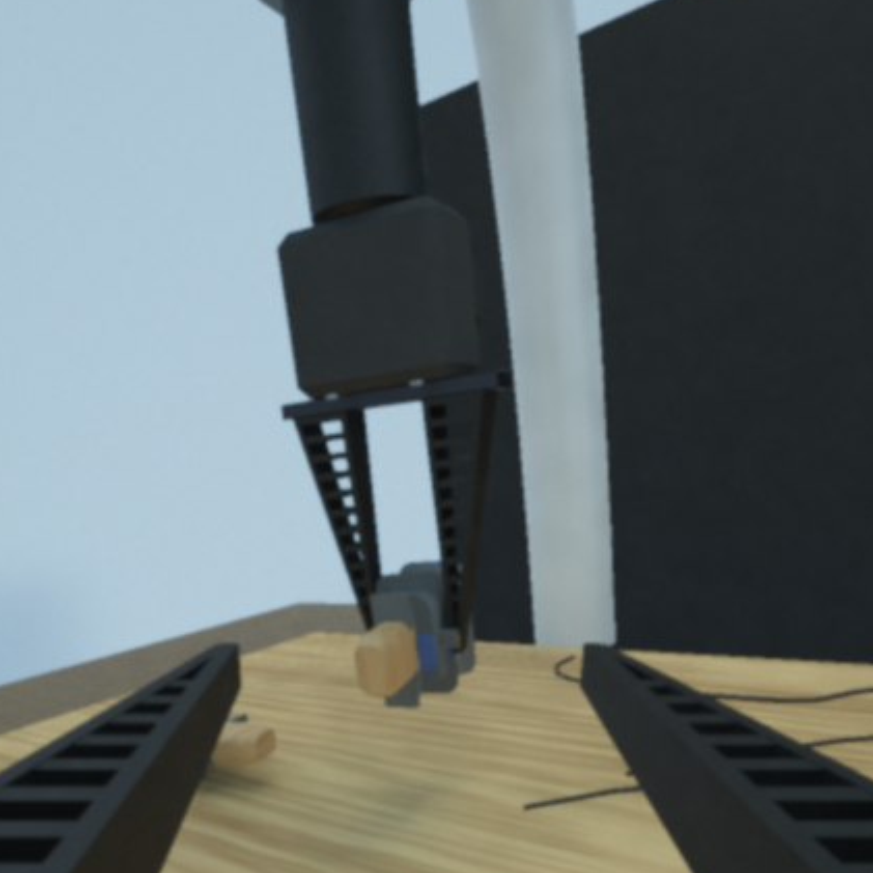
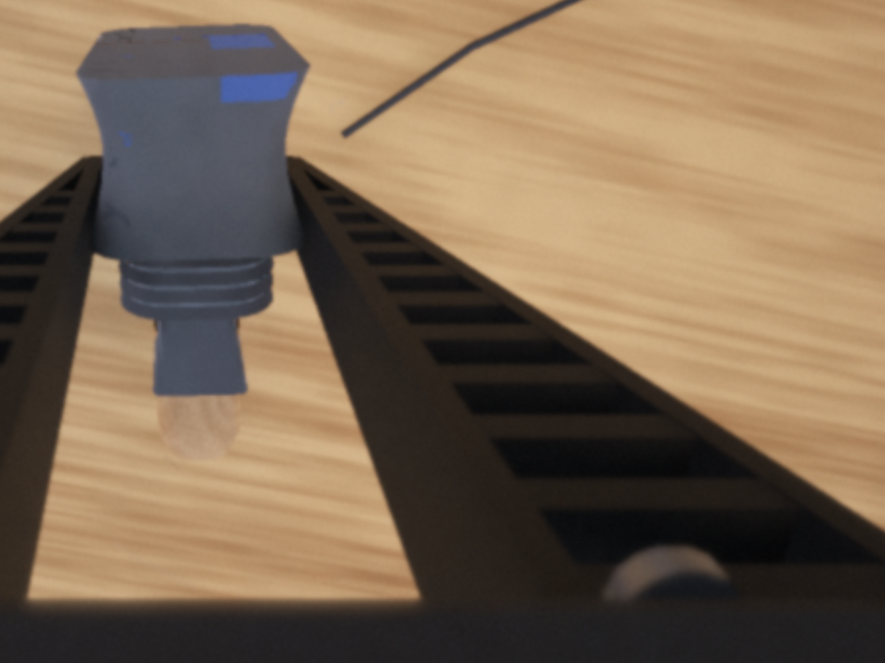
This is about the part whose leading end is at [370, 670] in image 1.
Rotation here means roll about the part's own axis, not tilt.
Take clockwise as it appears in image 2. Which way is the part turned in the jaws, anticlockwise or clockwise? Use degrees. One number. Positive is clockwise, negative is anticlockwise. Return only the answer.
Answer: 0

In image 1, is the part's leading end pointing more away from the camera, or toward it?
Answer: Toward
